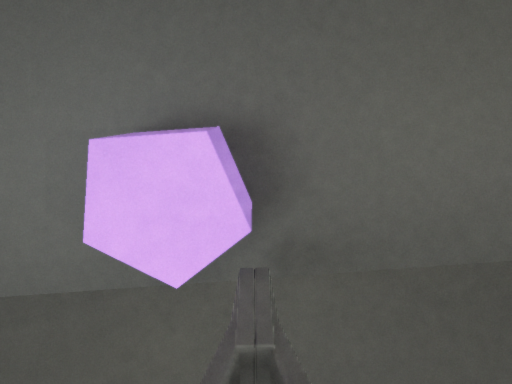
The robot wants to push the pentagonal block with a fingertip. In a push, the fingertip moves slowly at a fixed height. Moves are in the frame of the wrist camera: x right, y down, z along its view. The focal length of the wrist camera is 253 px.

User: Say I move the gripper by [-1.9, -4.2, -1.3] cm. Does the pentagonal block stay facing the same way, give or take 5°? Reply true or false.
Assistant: false

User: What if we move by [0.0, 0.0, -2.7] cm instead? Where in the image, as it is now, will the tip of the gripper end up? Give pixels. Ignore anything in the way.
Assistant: [254, 311]
